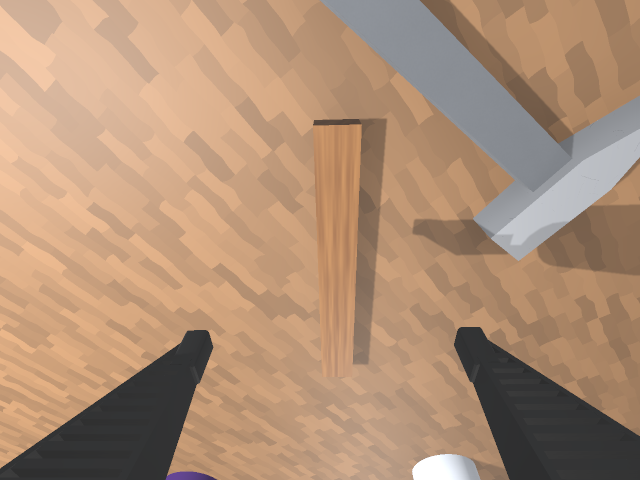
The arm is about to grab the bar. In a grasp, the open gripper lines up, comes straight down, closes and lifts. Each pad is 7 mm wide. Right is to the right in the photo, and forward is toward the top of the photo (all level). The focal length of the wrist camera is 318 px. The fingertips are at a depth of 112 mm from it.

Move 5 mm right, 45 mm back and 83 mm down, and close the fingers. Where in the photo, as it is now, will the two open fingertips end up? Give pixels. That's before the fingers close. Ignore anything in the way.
(269, 289) and (402, 287)

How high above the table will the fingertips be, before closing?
25 mm

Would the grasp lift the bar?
No.

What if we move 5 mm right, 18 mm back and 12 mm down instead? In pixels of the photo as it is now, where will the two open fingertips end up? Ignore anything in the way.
(238, 346) and (446, 344)

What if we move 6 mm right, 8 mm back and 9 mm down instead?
(236, 335) and (457, 332)
